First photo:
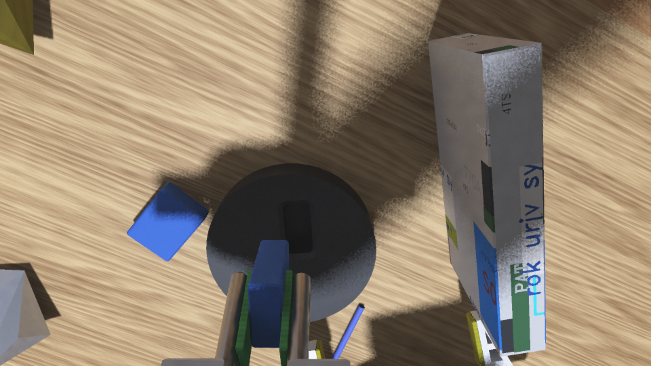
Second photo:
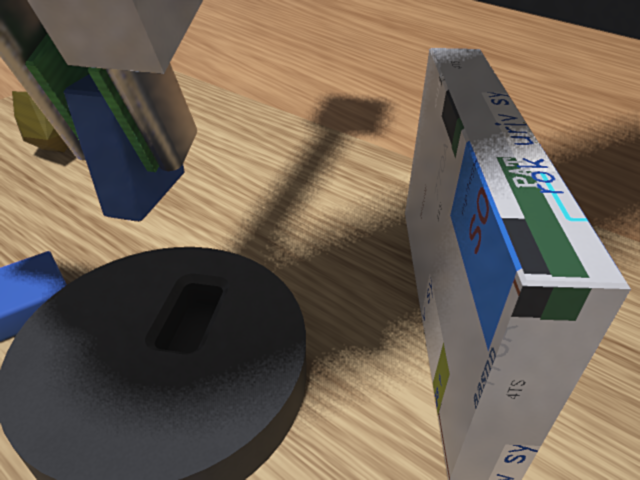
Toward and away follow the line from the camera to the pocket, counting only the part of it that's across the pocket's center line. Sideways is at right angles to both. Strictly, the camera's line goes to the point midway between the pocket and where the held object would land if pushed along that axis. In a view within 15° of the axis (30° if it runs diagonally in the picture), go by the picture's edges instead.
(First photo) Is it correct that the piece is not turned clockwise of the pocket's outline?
No

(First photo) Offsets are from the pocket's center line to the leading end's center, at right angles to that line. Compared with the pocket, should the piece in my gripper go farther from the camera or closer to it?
It should go farther from the camera.

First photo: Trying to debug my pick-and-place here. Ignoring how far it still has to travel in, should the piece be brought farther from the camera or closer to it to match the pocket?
Farther

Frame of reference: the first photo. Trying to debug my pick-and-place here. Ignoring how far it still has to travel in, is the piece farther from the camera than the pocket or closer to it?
Closer

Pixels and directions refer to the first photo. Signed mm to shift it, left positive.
-6.7 mm
